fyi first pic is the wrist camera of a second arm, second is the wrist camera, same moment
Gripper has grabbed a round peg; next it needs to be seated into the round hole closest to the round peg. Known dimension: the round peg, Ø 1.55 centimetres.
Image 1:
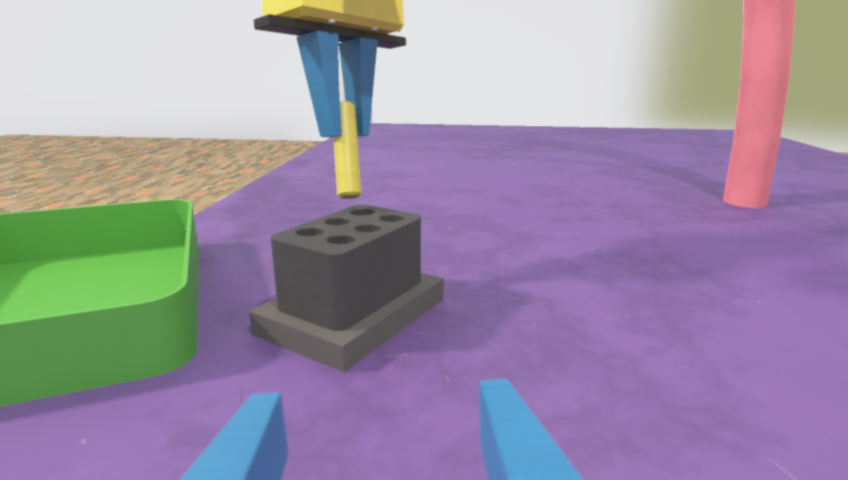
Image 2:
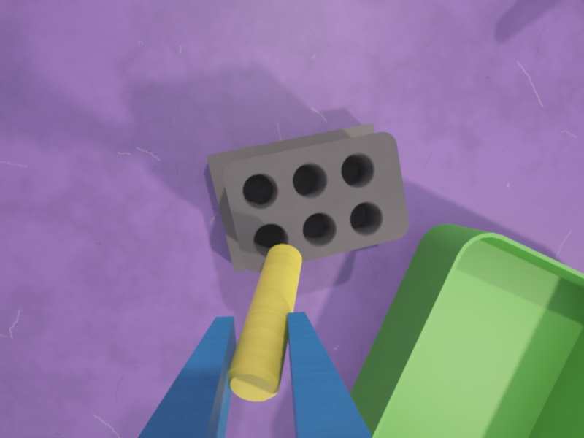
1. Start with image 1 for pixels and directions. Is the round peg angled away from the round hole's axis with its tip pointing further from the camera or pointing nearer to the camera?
nearer
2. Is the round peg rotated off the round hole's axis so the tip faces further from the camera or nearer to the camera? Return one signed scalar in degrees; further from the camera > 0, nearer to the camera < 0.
-28
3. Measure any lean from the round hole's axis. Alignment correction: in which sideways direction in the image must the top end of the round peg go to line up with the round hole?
Right
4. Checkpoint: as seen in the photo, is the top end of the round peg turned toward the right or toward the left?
left
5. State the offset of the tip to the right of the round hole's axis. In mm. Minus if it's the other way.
-7.7
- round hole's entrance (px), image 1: (362,211)
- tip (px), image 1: (349,196)
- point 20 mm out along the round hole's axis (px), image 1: (361,181)
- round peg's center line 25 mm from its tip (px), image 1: (346,159)
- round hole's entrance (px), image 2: (270,240)
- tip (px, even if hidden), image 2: (285,256)
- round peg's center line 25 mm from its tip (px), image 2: (275,295)
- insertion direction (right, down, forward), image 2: [-0.14, -0.12, 0.98]
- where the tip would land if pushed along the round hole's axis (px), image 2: (282,251)
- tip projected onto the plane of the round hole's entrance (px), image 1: (350,211)
